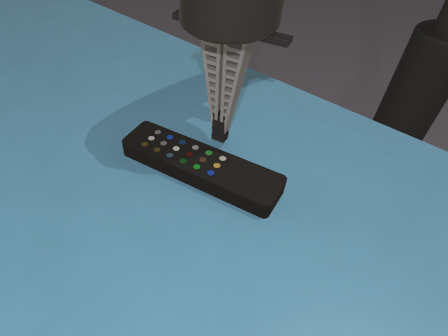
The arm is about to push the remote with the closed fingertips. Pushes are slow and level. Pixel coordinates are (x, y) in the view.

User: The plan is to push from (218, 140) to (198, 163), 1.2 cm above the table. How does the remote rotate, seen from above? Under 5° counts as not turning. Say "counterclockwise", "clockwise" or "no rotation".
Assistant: no rotation
